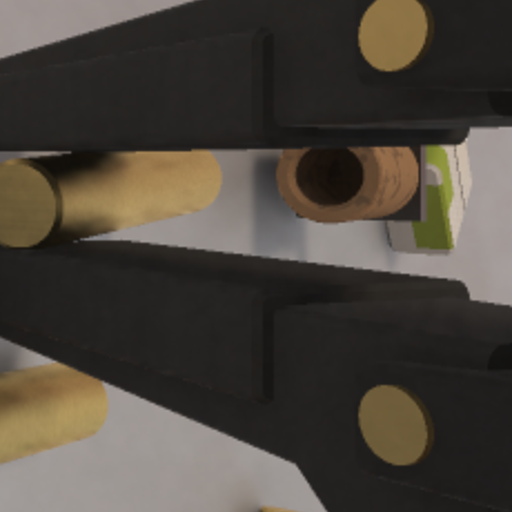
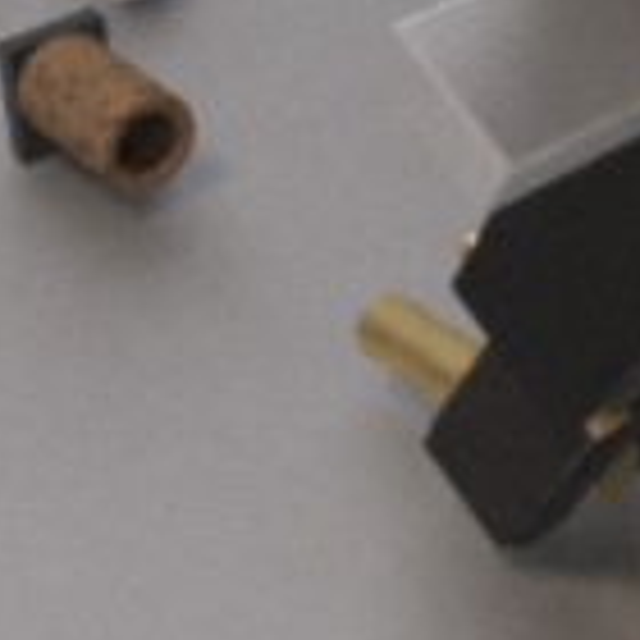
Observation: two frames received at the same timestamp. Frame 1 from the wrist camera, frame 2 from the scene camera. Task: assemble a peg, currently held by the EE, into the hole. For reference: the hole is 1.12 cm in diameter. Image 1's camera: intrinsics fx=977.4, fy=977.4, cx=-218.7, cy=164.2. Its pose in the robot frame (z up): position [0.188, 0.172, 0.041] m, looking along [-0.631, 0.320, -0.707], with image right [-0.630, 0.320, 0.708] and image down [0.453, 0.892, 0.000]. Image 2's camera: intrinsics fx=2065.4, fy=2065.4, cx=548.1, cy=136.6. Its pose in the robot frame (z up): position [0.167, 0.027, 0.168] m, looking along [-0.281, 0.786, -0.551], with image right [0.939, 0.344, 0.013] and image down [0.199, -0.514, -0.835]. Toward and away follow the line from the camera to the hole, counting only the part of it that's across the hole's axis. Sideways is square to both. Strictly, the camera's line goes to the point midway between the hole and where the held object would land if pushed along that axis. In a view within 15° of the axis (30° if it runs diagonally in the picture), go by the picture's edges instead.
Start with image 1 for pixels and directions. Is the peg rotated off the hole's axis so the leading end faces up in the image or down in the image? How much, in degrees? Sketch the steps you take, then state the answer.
Leading end at [186, 177]
30 mm back along its center line: [85, 194]
If it were straight, that would be at [79, 179]
The difference has a component of 14.8 px down in the image
At about 8.58 px/mm, that's 14.8 / 8.58 = 1.7 mm
Its rear end leans asin(1.7 / 30) = 3° that way, so its leading end points up in the image
Answer: up, 3°
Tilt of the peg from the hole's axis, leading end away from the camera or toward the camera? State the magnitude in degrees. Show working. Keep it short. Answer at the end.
Leading end at [186, 177]
30 mm back along its center line: [85, 194]
If it were straight, that would be at [79, 179]
The difference has a component of 5.3 px toward the camera
At about 7.93 px/mm, that's 5.3 / 7.93 = 0.7 mm
Its rear end leans asin(0.7 / 30) = 1° that way, so its leading end points away from the camera
Answer: away, 1°
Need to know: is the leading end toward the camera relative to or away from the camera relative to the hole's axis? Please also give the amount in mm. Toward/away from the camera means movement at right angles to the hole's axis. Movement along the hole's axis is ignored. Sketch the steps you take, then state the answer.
Image 1: leading end at [186, 177], hole at [327, 175]
Image 2: leading end at [379, 321], hole at [150, 145]
Let g be the gap along the axis, d the offset away from image 1's camera, and s the offset downward in image 1
s ≈ -0.2 mm
In image 1 it looks 17.1 mm out along the axis: 0.27 g + 0.96 d = 17.1
In image 2 it looks 40.2 mm out along the axis: 0.69 g + 0.59 d + 0.42 s = 40.2
Solving: g = 56.8 mm, d = 1.8 mm
Answer: away, 1.8 mm
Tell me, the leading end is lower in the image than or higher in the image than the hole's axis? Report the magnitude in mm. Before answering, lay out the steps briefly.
Leading end at [186, 177], hole at [327, 175]
Gap along the axis ≈ 56.8 mm
Pushed straight in, it lands at [316, 174]
Its miss has a component of 0.9 px up in the image
Scale that way ≈ 5.59 px/mm
Offset = 0.9 / 5.59 = 0.2 mm
Answer: higher, 0.2 mm
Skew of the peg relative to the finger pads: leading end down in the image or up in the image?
up
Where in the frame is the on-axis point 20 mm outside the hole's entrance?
[289, 175]
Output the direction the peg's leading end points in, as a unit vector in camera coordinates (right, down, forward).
[0.69, -0.06, 0.72]
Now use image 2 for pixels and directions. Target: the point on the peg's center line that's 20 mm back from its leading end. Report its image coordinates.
[478, 384]
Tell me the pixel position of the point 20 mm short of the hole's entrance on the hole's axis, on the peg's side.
[225, 200]
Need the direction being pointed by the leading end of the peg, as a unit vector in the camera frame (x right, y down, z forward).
[-0.72, -0.37, 0.59]
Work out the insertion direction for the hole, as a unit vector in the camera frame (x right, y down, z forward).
[-0.68, -0.41, 0.61]
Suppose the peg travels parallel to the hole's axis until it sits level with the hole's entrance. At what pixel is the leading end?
[151, 154]
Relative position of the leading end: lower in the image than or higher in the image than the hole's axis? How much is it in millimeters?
lower, 1.1 mm
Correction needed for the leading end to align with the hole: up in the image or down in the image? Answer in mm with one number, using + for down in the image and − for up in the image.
-1.1
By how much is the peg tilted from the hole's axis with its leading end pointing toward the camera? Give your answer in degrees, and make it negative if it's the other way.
1
